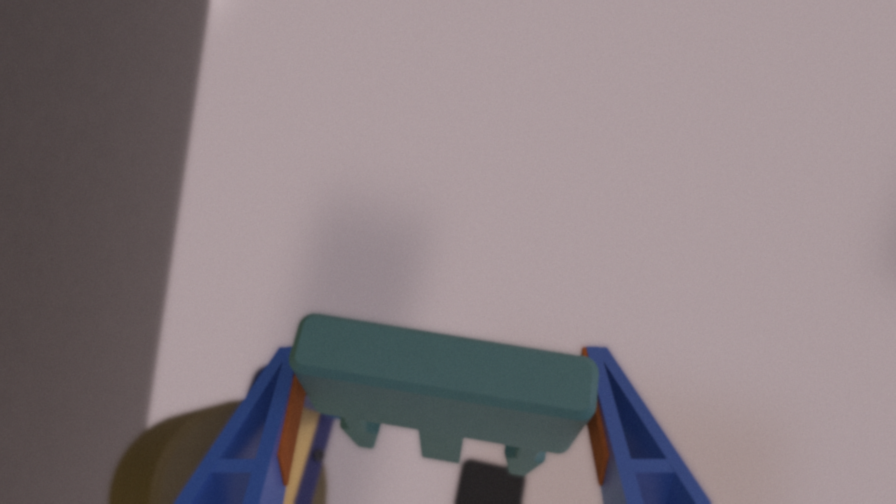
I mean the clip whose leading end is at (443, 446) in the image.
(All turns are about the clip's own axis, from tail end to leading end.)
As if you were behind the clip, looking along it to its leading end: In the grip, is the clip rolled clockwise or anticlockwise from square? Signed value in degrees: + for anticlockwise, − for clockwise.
-10
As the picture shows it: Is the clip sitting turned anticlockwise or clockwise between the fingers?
clockwise
